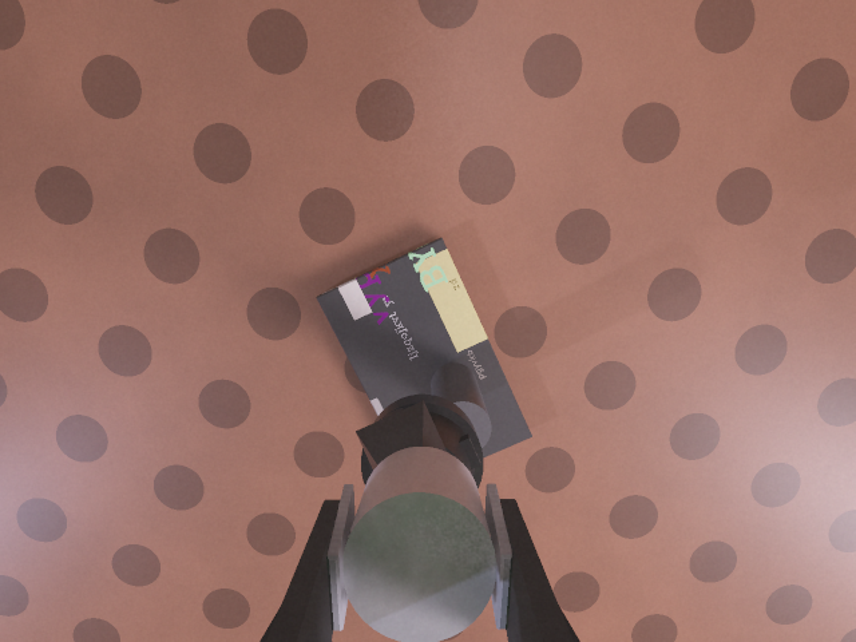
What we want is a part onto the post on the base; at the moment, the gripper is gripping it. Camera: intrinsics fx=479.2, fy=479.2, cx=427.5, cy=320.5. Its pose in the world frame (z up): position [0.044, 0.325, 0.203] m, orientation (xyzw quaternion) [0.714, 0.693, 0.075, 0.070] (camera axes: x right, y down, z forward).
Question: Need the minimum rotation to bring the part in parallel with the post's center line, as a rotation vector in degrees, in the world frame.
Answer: [0, 10, 0]
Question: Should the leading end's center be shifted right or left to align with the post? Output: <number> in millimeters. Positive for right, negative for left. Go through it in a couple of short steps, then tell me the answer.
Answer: Leading end at (422,449), post at (462,429)
Gap along the axis ≈ 29.3 mm
Pushed straight on, it lands at (422,408)
Its miss has a component of 37.3 px left
Scale that way ≈ 2.99 px/mm
Offset = 37.3 / 2.99 = 12.5 mm
So: 12.5
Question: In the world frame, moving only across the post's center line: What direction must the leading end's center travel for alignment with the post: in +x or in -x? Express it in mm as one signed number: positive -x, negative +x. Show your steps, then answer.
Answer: Move right ≈ 12.5 mm, along [-0.07, 1.00, 0.00]
Move away from the camera ≈ 8.7 mm, along [1.00, 0.07, 0.00]
x: 12.5 × -0.07 + 8.7 × 1.0 = 7.8 mm
So: -7.8
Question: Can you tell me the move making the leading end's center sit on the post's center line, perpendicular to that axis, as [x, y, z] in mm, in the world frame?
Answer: [7.8, 13.1, 0.0]
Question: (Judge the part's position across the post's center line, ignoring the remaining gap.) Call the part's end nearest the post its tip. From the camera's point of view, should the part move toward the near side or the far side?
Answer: Toward the far side.
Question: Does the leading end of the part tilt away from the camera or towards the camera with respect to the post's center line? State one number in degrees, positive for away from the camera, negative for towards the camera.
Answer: 10
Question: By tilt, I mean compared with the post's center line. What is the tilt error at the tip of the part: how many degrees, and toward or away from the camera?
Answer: 10° away from the camera
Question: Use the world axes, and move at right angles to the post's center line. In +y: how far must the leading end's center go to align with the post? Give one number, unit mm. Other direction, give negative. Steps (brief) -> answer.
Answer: Move right ≈ 12.5 mm, along [-0.07, 1.00, 0.00]
Move away from the camera ≈ 8.7 mm, along [1.00, 0.07, 0.00]
y: 12.5 × 1.0 + 8.7 × 0.07 = 13.1 mm
So: 13.1
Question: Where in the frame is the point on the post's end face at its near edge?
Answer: (459,401)
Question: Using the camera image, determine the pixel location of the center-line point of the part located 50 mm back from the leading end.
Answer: (420,539)
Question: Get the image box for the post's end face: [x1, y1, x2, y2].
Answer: [433, 401, 491, 456]
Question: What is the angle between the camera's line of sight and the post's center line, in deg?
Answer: 25 deg
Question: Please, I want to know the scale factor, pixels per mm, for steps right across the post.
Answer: 3.0
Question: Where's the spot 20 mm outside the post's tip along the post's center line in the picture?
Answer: (467,457)
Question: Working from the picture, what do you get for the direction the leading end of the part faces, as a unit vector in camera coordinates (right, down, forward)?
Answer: [0.00, -0.04, 1.00]
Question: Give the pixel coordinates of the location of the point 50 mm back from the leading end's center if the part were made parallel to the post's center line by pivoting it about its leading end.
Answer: (422,585)
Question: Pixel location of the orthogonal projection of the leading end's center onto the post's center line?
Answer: (470,474)
